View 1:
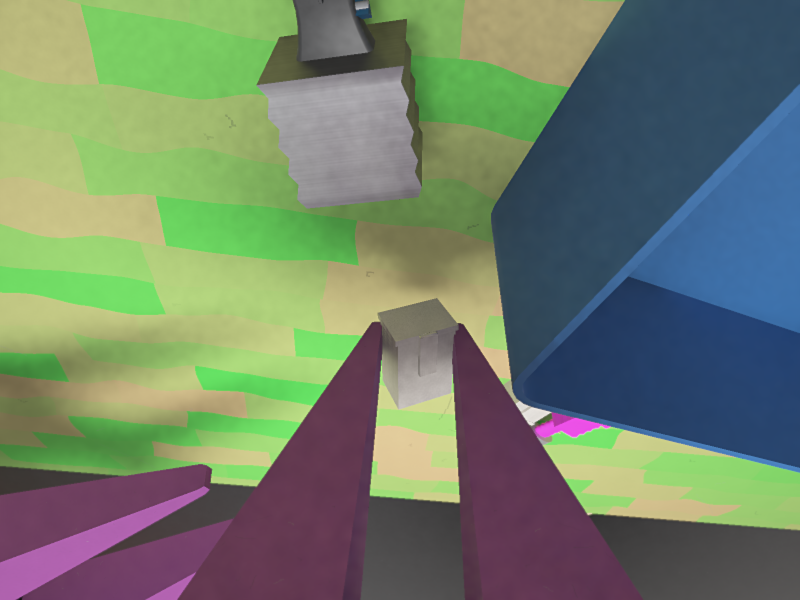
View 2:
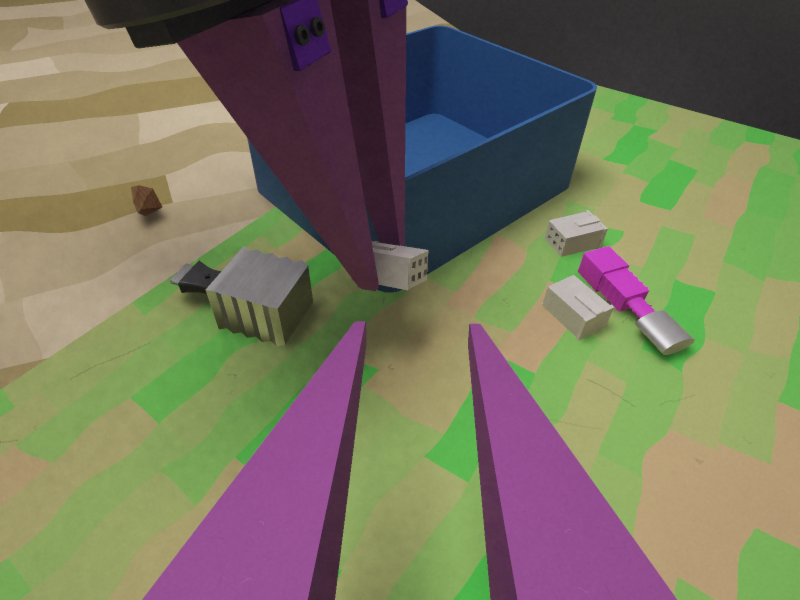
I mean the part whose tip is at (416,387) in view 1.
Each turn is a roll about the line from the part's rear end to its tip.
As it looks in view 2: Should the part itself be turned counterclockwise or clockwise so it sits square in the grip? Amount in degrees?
24° counterclockwise
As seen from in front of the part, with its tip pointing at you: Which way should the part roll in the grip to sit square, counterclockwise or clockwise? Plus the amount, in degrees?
24° counterclockwise
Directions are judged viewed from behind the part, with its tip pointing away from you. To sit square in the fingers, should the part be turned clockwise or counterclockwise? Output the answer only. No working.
clockwise
